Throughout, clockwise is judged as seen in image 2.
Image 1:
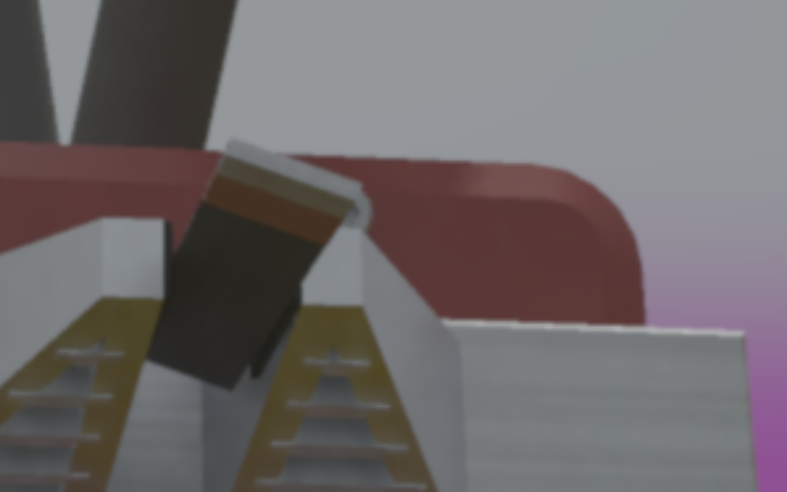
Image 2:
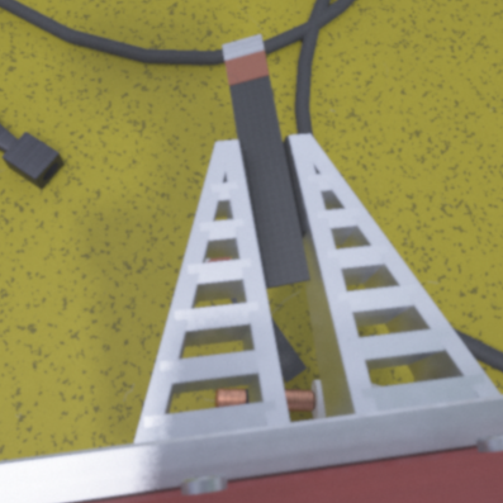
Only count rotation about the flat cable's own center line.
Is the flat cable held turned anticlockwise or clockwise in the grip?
anticlockwise
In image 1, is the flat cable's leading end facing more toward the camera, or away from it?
toward
